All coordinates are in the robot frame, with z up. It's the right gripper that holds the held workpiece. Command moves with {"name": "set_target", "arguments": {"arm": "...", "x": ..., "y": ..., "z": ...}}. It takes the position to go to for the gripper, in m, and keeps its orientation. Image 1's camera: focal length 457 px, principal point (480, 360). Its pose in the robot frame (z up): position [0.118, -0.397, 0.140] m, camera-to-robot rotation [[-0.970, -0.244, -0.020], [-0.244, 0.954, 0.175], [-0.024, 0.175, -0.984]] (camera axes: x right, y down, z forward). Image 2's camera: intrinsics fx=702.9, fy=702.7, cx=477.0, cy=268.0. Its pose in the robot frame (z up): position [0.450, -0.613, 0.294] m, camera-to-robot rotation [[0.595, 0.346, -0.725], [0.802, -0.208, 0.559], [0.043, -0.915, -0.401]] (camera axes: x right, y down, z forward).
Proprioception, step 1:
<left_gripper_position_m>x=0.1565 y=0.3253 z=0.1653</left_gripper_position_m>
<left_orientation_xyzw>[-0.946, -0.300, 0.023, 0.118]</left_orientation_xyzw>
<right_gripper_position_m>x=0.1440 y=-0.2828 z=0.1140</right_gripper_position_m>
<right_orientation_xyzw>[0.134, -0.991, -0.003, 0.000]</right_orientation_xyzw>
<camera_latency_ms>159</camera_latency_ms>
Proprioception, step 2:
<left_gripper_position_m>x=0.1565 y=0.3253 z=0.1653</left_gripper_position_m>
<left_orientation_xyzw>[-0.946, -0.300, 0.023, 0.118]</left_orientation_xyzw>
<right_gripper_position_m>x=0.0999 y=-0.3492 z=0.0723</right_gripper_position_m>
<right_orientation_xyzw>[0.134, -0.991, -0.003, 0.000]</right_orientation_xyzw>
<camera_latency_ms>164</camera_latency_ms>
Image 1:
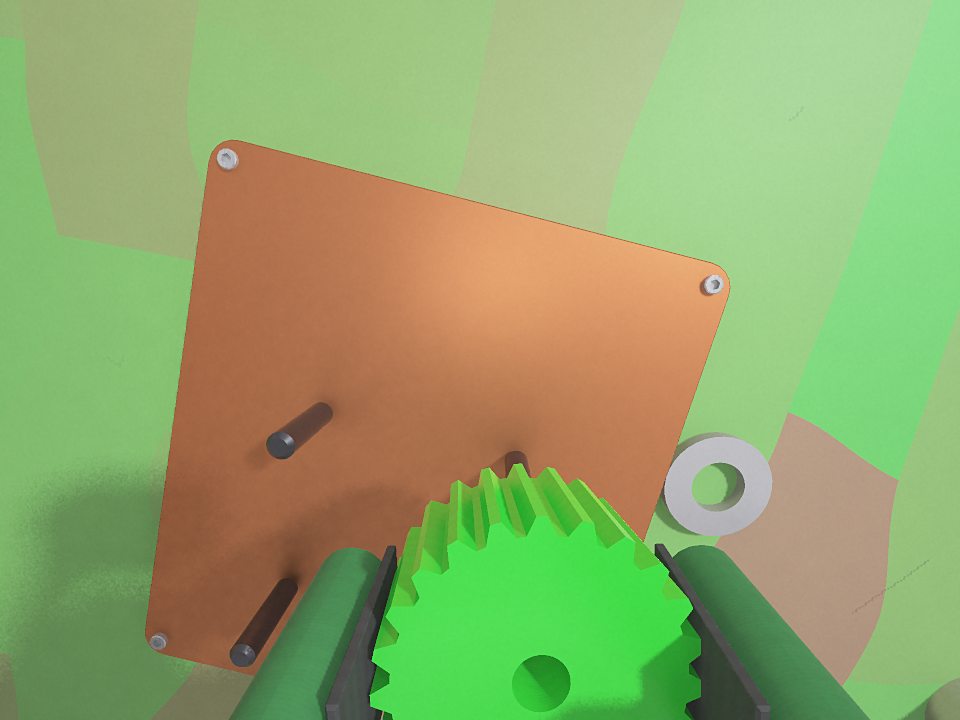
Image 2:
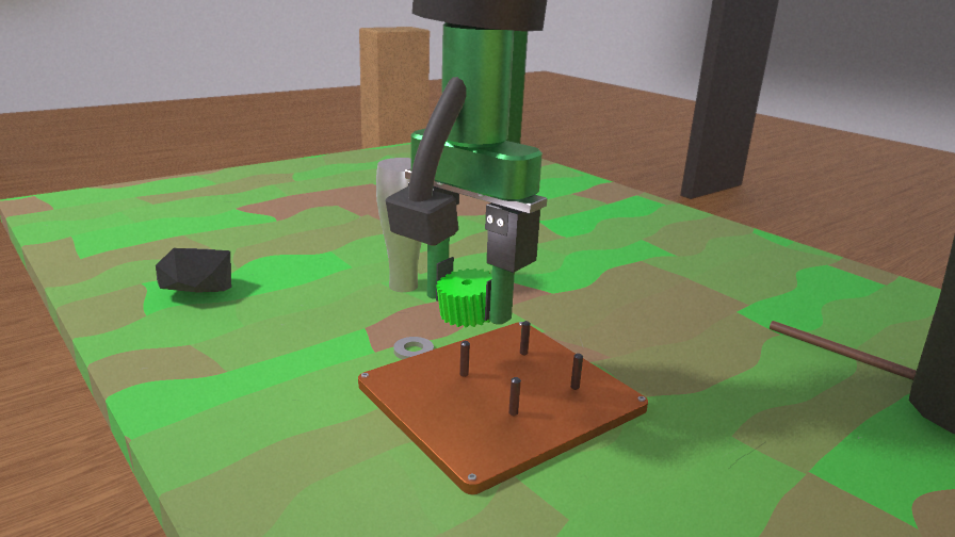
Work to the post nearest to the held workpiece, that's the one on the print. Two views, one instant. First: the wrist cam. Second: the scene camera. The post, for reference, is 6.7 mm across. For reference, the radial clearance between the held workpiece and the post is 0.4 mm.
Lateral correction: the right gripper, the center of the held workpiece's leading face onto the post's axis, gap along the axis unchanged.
{"name": "set_target", "arguments": {"arm": "right", "x": 0.0976, "y": -0.3506, "z": 0.0723}}

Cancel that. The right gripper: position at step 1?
x=0.1440 y=-0.2828 z=0.1140

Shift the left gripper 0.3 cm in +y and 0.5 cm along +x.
{"name": "set_target", "arguments": {"arm": "left", "x": 0.1615, "y": 0.3283, "z": 0.1653}}
